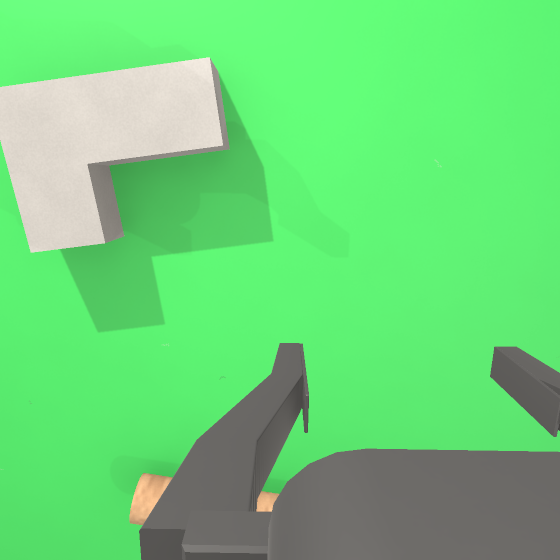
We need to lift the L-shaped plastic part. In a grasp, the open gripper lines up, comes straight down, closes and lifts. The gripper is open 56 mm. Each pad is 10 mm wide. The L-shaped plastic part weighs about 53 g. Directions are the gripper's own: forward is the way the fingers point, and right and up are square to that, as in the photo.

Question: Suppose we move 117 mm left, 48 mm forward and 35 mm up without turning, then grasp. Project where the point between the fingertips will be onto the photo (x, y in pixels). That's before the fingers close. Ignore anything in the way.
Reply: (68, 220)

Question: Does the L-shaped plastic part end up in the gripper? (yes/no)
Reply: yes

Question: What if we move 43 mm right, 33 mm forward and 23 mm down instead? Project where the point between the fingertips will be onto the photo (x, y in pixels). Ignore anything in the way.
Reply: (482, 380)

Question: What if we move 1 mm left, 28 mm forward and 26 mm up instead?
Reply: (380, 256)

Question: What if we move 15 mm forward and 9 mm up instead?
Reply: (386, 313)

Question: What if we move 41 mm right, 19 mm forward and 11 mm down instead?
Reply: (499, 369)

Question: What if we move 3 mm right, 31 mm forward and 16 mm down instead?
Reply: (379, 365)

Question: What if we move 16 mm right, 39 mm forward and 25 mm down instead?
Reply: (404, 376)
